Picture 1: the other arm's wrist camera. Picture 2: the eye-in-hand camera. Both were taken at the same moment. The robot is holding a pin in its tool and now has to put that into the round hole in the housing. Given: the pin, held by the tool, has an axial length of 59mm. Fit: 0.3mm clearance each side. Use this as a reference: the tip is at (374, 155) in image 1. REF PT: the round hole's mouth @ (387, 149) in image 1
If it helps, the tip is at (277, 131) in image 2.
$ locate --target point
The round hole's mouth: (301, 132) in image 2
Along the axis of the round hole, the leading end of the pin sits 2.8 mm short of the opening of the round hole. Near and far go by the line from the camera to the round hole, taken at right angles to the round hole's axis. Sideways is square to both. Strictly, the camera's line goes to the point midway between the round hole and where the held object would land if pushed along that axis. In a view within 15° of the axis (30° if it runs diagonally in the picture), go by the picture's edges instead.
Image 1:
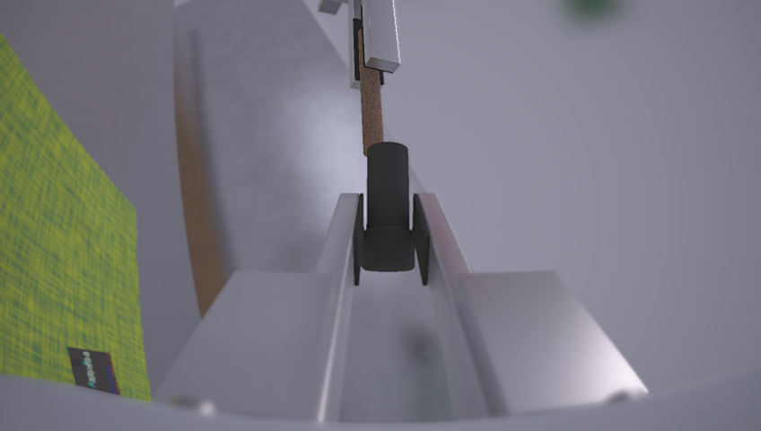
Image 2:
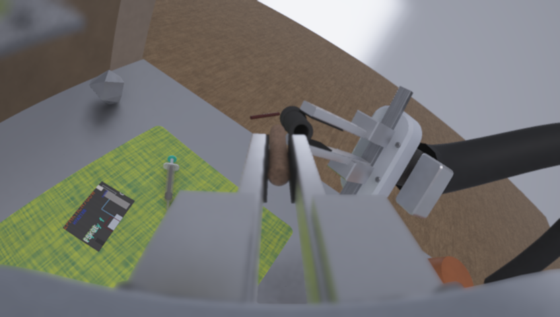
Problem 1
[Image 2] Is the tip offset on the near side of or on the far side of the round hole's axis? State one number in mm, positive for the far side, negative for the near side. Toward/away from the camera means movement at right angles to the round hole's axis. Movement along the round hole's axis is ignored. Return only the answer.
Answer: -7

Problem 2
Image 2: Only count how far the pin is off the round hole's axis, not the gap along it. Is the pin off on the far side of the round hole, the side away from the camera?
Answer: No

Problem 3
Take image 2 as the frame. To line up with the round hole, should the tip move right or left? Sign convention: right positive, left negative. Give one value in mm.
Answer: +11

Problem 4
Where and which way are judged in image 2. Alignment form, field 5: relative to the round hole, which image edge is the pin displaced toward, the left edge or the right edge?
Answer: Left edge

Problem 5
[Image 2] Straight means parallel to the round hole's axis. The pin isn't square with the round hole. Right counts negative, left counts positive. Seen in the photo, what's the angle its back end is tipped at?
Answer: 4.6°

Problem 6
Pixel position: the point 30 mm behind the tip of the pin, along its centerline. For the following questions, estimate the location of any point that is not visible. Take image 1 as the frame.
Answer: (370, 86)

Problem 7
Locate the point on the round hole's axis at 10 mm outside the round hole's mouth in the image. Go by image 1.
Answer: (387, 122)

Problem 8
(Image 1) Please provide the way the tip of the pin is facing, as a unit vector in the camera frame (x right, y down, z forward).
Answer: [0.06, 0.96, -0.28]

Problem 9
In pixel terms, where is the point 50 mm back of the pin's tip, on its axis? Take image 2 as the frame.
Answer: (278, 166)

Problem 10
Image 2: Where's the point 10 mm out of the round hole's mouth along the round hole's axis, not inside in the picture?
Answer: (304, 136)

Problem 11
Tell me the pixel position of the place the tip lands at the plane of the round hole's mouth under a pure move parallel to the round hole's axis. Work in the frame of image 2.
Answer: (277, 130)

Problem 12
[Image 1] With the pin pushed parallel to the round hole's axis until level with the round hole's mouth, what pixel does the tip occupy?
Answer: (374, 162)

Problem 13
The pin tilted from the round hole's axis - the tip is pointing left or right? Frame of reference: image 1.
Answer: Right
